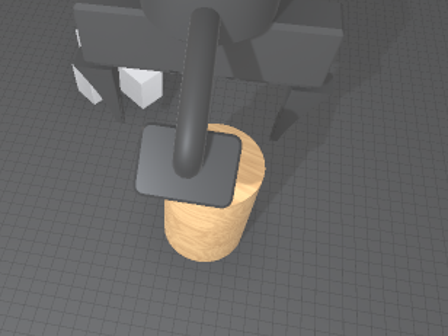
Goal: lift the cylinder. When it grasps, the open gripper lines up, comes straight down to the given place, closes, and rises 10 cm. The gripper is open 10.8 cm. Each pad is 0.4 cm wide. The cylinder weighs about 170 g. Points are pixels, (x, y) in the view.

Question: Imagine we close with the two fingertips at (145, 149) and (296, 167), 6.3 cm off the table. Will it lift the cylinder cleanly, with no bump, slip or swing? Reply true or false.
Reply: false
